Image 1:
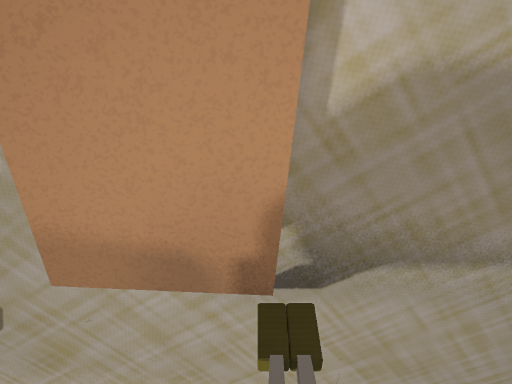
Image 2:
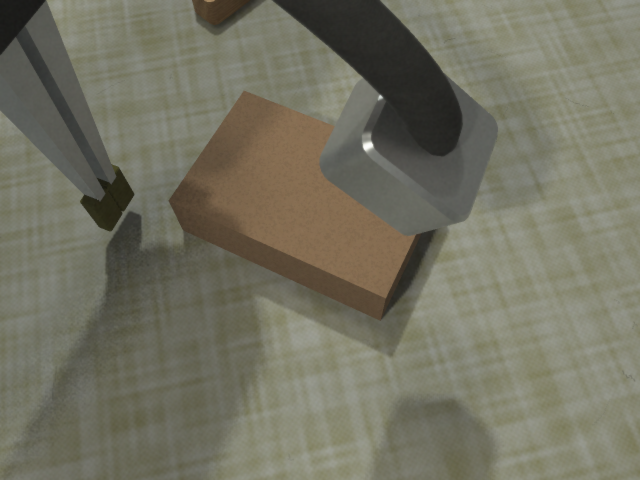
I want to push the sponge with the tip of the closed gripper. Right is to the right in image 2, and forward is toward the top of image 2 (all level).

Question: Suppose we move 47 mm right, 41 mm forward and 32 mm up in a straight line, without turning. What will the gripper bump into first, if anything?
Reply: Nothing
